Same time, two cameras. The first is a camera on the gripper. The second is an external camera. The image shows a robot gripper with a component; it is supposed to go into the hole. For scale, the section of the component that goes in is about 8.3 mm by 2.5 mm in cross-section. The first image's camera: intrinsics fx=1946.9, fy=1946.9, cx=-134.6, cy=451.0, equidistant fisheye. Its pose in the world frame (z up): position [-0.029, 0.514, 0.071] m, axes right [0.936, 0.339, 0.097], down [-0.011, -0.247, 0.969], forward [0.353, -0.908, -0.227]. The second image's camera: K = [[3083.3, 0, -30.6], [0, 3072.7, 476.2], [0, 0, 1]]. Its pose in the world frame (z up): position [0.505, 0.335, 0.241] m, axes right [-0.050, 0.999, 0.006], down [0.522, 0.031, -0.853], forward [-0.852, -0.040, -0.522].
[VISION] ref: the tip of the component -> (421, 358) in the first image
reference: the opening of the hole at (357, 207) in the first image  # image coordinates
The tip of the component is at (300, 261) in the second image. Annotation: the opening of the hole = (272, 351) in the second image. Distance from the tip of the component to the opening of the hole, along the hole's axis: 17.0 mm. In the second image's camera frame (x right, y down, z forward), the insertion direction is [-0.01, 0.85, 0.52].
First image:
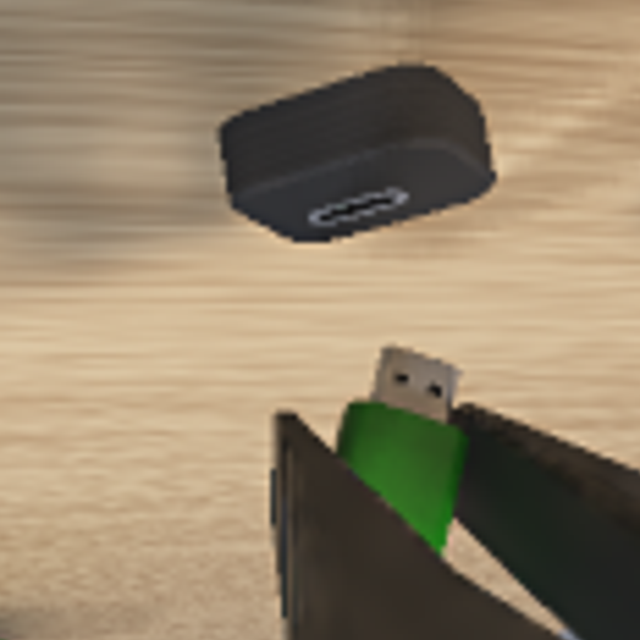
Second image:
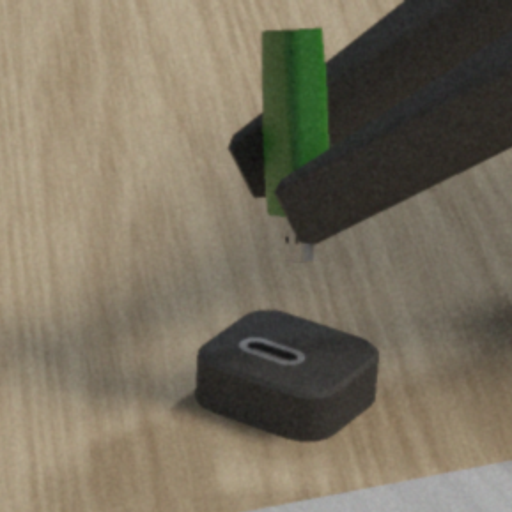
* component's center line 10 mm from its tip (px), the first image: (399, 450)
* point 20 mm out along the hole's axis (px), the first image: (390, 396)
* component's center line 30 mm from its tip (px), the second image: (292, 62)
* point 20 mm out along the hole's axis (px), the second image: (279, 236)
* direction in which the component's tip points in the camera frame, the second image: [0.05, 0.99, 0.14]
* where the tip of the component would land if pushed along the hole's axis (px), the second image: (293, 358)
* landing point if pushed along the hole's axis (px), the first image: (392, 197)

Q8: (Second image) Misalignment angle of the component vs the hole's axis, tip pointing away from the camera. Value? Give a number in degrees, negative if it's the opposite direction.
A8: -23

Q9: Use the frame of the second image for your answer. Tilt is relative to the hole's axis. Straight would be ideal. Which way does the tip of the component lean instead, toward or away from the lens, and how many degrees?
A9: Toward the lens, 23°

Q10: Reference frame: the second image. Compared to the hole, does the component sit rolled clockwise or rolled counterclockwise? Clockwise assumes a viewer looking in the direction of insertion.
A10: clockwise

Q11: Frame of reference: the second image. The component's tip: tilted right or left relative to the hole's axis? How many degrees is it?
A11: right, 6°

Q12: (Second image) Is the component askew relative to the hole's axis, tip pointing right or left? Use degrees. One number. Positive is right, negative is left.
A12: +6

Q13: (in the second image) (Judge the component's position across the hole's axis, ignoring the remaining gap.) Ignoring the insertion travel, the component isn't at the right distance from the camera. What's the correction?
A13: Move it farther from the camera.

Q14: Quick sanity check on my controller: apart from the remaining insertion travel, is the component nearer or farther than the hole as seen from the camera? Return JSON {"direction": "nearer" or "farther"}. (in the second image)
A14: {"direction": "nearer"}

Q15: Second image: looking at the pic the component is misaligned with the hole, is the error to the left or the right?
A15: to the right

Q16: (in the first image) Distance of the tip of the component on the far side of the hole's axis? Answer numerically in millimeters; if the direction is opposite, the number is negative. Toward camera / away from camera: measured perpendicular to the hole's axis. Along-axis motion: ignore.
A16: -1.2

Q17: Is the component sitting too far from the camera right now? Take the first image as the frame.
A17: No
